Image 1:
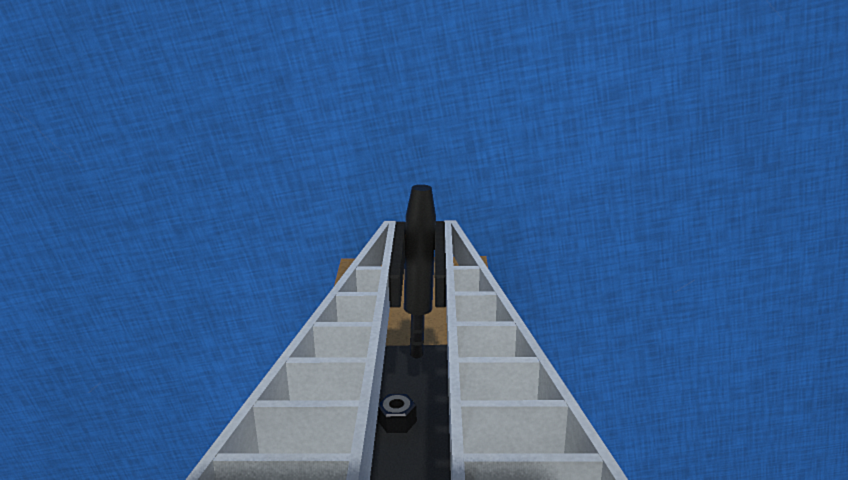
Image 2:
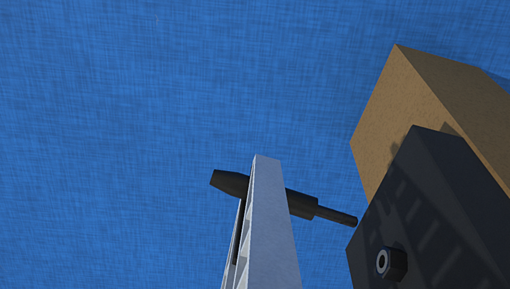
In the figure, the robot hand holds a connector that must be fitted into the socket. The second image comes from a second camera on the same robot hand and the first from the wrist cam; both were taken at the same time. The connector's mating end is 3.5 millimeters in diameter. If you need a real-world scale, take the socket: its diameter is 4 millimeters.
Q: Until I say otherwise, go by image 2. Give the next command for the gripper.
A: Tilt the connector's rear end 4° down in the image, pivoting on its tip. Shift the connector 9.5 mm down in the image and 3.2 mm toward the camera. Then slide it straight in.
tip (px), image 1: [416, 355]
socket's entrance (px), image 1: [396, 403]
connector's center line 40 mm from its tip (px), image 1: [421, 211]
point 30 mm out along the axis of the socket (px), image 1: [390, 302]
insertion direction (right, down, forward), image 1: [0.03, 0.90, 0.44]
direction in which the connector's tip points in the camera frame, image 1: [-0.03, 0.92, 0.39]
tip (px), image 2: [356, 222]
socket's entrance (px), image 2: [381, 261]
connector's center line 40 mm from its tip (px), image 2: [231, 182]
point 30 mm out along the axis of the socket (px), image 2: [284, 239]
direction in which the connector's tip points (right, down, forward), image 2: [0.94, 0.31, 0.10]
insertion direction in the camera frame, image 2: [0.96, 0.24, 0.11]
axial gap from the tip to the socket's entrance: 8.6 mm
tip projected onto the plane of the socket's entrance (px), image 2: [382, 228]
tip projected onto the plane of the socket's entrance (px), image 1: [417, 382]
